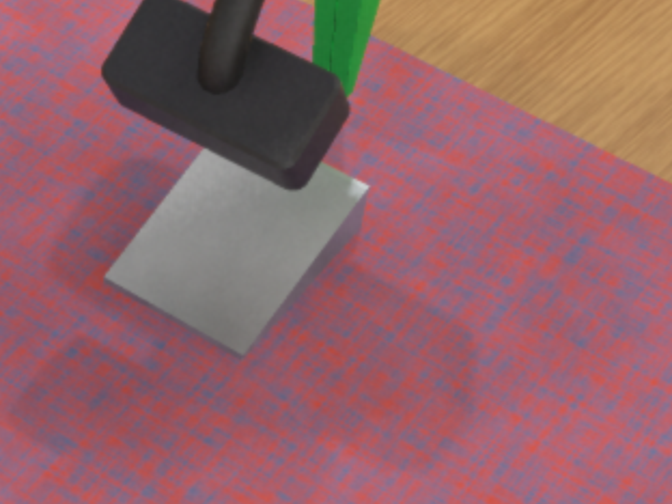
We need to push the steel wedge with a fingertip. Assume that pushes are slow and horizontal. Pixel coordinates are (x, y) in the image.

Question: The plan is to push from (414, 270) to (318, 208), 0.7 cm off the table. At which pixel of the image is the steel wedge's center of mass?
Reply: (250, 224)

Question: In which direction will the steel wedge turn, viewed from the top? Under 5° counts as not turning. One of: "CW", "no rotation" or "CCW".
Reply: CCW
